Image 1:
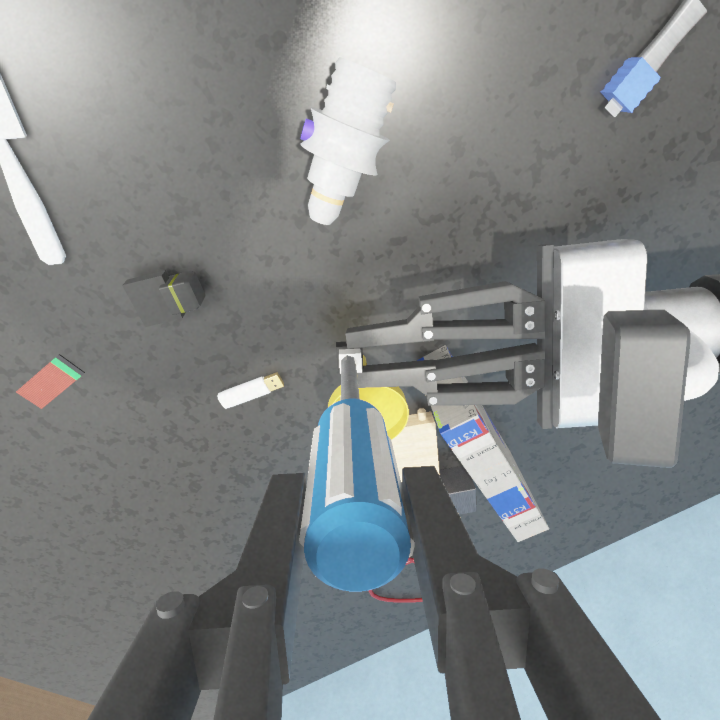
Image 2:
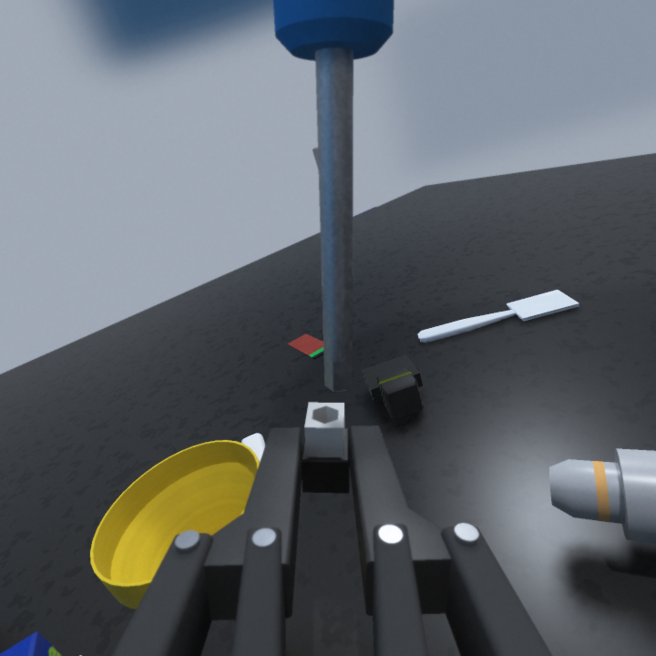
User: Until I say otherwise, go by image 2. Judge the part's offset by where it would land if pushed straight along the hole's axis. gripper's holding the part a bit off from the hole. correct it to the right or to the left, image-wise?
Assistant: to the left
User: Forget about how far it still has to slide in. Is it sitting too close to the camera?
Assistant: No
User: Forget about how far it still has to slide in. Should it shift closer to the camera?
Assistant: Yes
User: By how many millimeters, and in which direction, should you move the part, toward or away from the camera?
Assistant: 1.1 mm toward the camera
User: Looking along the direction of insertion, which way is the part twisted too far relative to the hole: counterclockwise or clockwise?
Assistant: clockwise
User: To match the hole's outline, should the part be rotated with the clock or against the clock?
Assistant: against
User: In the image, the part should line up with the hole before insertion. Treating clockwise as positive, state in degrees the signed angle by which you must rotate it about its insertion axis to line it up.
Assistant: -20.0°
